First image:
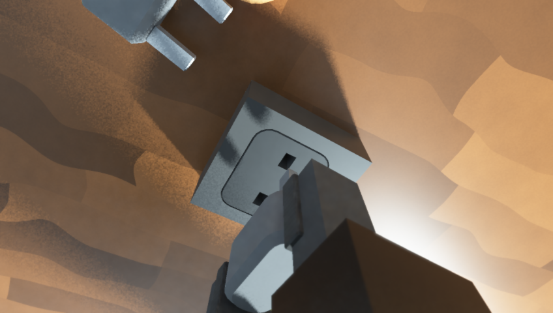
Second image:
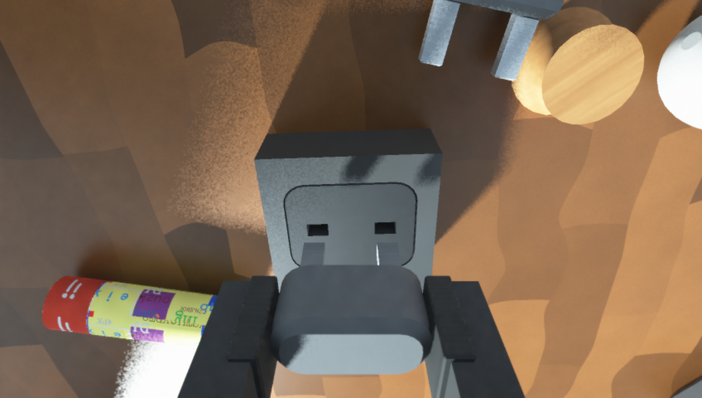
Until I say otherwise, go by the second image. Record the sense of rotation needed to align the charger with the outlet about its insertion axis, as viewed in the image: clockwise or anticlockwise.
anticlockwise
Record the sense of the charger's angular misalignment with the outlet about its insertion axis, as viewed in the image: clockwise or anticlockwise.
clockwise
